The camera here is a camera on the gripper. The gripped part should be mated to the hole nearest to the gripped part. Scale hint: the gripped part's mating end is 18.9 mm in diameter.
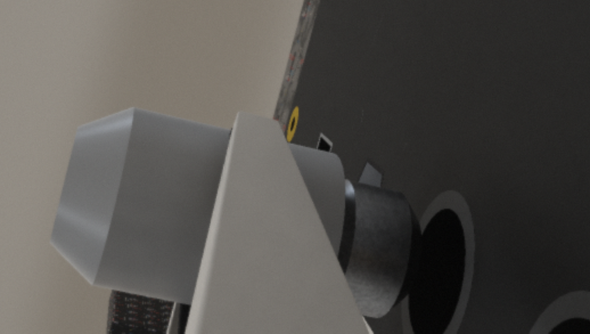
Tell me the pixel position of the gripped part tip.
[403, 257]
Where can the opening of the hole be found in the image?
[435, 275]
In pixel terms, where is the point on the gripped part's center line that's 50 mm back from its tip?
[73, 186]
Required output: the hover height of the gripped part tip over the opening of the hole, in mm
3.3 mm
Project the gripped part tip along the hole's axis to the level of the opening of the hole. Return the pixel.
[423, 262]
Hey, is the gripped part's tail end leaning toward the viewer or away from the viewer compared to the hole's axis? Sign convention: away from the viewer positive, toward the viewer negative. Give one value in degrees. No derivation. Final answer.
-1
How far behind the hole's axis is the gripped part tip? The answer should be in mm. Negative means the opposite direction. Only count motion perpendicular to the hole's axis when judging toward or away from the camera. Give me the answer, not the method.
5.3
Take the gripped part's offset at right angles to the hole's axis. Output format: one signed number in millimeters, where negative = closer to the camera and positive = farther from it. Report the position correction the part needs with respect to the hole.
-5.3
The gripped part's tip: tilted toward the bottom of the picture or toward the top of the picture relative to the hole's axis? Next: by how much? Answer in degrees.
Up, 1°
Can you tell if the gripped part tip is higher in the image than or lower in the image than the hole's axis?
Higher
